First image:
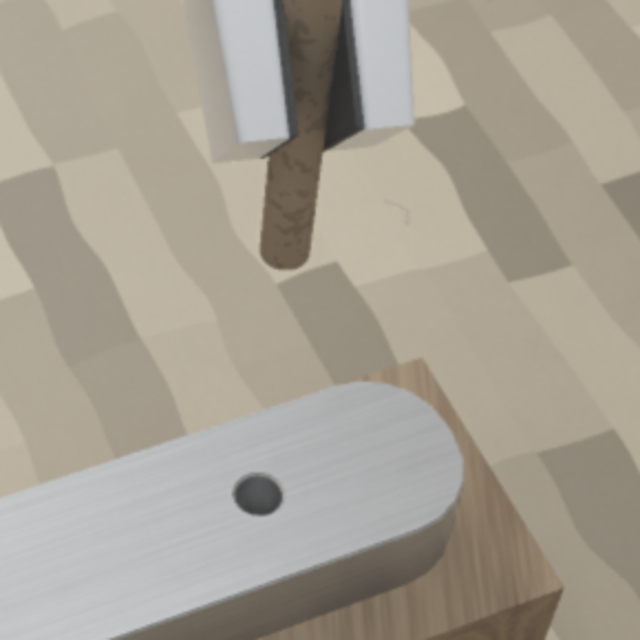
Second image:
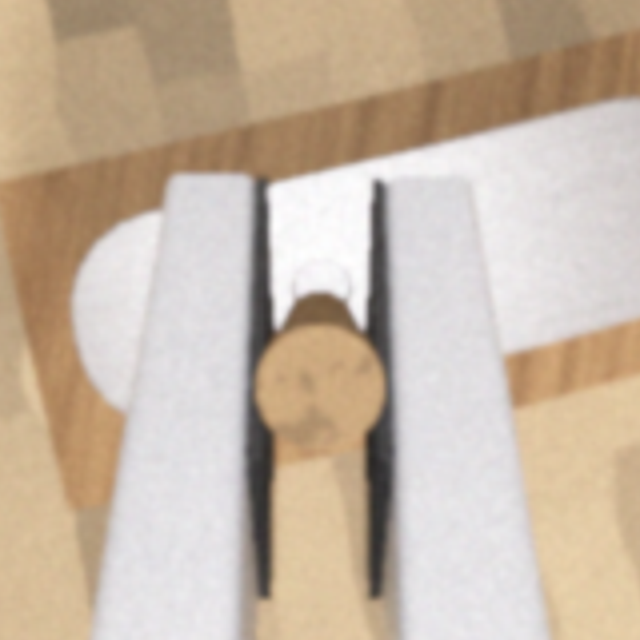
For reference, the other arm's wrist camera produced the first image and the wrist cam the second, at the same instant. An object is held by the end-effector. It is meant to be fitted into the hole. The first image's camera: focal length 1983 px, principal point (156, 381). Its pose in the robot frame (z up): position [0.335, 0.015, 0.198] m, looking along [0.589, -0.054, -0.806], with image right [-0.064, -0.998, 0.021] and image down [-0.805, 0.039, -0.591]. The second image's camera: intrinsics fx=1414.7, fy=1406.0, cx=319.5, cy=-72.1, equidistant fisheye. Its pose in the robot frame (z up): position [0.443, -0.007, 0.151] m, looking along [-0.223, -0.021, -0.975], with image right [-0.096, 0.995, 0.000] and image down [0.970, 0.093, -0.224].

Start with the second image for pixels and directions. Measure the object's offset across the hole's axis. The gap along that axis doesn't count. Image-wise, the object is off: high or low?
Low
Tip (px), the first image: (284, 251)
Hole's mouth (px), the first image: (258, 494)
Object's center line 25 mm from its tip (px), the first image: (307, 46)
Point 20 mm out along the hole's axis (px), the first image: (271, 380)
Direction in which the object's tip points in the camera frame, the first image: [-0.02, 0.59, 0.80]
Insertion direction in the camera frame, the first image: [-0.02, 0.59, 0.81]
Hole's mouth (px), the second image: (321, 288)
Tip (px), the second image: (319, 325)
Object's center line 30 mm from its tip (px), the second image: (320, 368)
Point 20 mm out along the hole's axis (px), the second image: (322, 296)
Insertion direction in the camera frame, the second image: [0.00, 0.22, 0.97]
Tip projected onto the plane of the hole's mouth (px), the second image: (319, 301)
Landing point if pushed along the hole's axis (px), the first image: (258, 484)
